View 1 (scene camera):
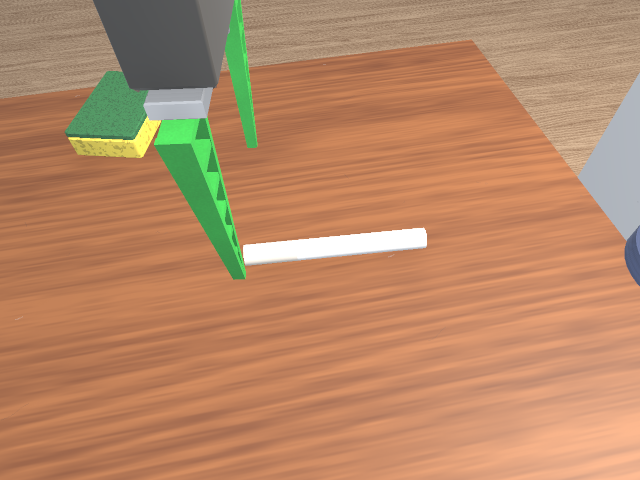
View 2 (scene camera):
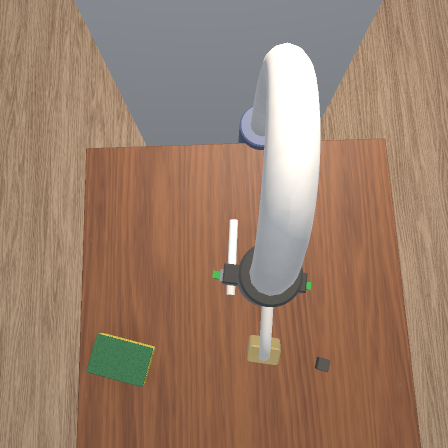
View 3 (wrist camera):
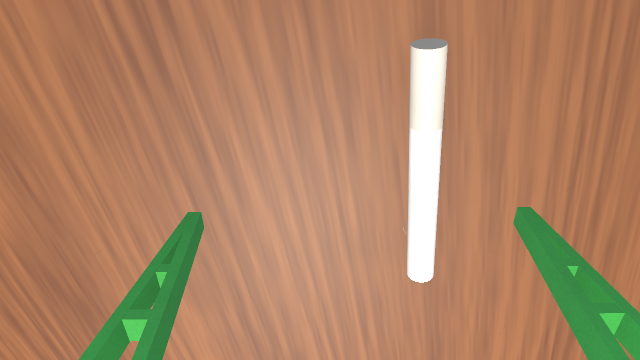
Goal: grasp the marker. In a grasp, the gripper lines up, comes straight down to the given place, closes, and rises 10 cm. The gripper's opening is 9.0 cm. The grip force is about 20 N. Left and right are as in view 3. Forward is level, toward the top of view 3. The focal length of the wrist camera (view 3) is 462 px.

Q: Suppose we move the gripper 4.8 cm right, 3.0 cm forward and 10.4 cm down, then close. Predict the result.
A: The fingers miss it, and close on air.

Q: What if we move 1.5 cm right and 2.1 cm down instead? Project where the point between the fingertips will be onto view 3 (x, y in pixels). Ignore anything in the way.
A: [398, 177]

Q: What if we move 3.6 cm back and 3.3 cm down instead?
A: [348, 240]

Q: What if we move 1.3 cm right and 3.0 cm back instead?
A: [394, 292]

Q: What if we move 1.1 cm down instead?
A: [356, 196]

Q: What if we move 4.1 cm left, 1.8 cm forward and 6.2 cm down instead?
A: [240, 79]

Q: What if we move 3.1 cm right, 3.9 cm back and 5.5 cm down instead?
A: [417, 212]

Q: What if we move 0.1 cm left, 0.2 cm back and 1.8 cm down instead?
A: [352, 188]

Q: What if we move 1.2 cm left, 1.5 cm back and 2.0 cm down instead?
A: [318, 215]
